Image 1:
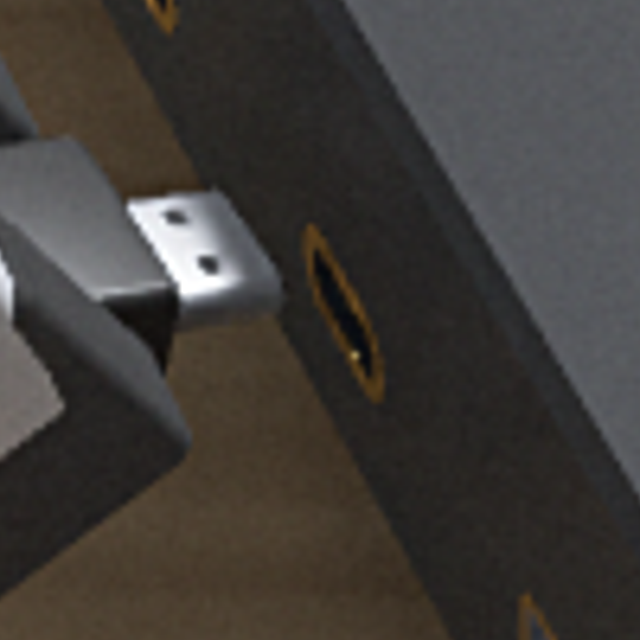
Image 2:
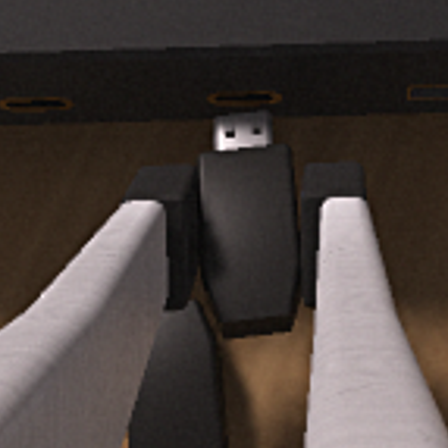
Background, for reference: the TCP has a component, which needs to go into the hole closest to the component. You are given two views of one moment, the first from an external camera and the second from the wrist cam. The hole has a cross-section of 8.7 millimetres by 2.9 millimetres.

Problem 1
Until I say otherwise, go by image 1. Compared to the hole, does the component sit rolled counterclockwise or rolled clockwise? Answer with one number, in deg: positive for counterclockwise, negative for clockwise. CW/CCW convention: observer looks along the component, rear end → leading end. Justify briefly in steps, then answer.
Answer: Across its leading end, its midline runs from [244, 273] to [254, 231]
Matched to the hole, that would run from [245, 273] to [254, 231]
So it's rolled about 2° clockwise
Final answer: -2

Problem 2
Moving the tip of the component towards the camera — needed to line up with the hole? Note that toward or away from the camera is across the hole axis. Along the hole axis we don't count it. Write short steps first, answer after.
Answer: Image 1: leading end at [249, 252], hole at [344, 312]
Image 2: leading end at [242, 116], hole at [244, 98]
Let g be the gap along the axis, d the offset away from image 1's camera, and s the offset downward in image 1
s ≈ -3.9 mm
In image 1 it looks 3.6 mm out along the axis: 0.97 g + 0.25 d = 3.6
In image 2 it looks -0.2 mm across the axis (right is positive): -0.66 d + 0.75 s = -0.2
Solving: g = 4.8 mm, d = -4.1 mm
Final answer: no

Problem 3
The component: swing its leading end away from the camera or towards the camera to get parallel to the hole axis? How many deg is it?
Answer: towards, 13°

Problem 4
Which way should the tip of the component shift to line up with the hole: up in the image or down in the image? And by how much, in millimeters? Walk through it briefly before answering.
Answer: Leading end at [249, 252], hole at [344, 312]
Gap along the axis ≈ 4.8 mm
Pushed straight in, it lands at [345, 228]
Its miss has a component of 81.5 px up in the image
Scale that way ≈ 20.89 px/mm
Offset = 81.5 / 20.89 = 3.9 mm
Final answer: down, 3.9 mm

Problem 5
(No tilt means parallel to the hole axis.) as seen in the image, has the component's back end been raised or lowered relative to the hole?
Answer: it's been raised.

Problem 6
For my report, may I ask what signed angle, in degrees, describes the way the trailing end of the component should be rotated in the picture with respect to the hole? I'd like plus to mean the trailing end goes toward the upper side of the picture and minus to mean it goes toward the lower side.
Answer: -5°
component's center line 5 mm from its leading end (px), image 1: [155, 267]
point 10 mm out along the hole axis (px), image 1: [147, 362]
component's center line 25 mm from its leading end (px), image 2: [254, 288]
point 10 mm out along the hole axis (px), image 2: [242, 165]
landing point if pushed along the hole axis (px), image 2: [243, 83]
